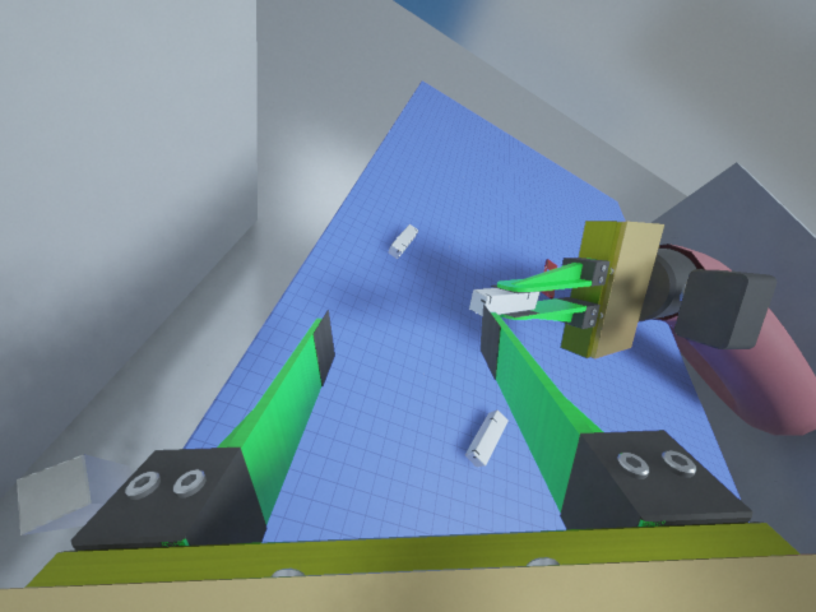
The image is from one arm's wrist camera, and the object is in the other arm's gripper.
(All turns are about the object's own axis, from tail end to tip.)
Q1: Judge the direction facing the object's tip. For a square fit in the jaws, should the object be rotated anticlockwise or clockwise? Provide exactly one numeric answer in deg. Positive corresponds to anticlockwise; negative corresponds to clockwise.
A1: 8
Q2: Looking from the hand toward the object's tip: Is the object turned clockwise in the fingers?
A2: No
